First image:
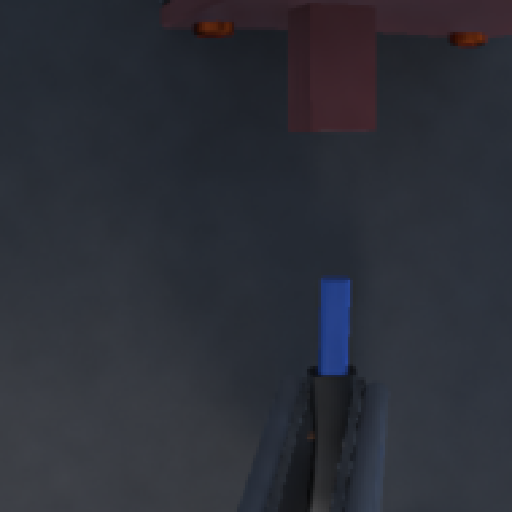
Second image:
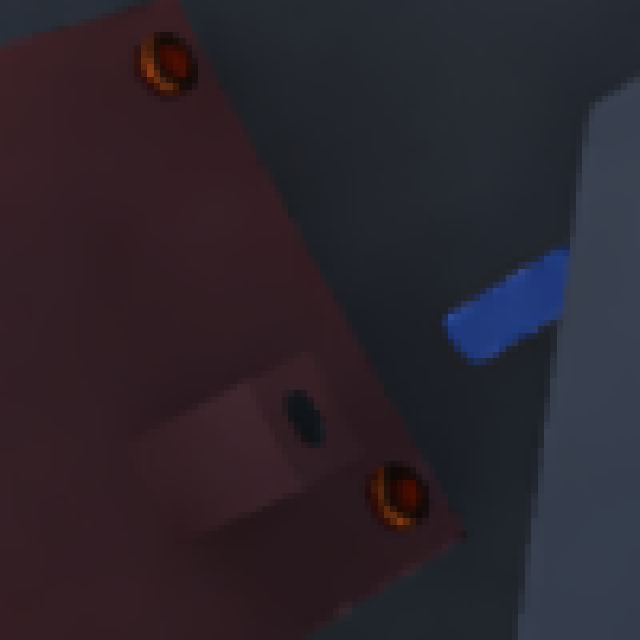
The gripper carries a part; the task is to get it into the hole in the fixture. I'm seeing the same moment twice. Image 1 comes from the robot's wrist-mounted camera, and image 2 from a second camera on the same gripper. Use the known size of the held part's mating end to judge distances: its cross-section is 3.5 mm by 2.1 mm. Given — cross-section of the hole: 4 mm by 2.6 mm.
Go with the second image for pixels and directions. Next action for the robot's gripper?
Swing the part's back end 3.0° toward the bottom of the picture and 13.2° nearer to the camera, pivoting on its leading end. Roll it 13.8° clockwise, as seen from its back end. Move the part 1 mm further from the camera. Then push it straight in.

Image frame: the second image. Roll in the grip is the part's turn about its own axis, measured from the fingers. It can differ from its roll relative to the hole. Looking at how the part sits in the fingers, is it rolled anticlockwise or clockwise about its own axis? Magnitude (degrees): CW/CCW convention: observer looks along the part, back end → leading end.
Hard to tell from this view: somewhere between 22.0° clockwise and 17.0° anticlockwise. I'd look again from closer, or from another side.

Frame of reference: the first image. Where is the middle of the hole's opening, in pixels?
[331, 131]

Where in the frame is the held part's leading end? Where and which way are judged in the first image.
[336, 278]

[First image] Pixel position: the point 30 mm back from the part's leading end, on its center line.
[327, 495]

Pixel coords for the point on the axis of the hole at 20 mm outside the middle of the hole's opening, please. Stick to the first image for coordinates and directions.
[333, 302]

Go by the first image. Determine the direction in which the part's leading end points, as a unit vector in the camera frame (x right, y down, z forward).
[0.06, -0.86, -0.51]

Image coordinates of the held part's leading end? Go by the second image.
[463, 339]

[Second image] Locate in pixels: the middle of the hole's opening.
[305, 418]

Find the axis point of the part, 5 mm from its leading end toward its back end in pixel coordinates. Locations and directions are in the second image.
[524, 302]

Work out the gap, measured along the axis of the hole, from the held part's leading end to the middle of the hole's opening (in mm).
17 mm

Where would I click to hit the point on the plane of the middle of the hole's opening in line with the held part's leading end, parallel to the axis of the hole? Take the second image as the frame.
[296, 423]

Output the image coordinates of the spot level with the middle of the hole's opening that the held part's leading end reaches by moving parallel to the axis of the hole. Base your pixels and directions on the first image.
[334, 131]

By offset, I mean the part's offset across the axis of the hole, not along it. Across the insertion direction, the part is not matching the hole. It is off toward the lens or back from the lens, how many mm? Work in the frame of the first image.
Toward the lens, 1 mm.

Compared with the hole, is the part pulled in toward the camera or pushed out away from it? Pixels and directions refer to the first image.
Pulled in
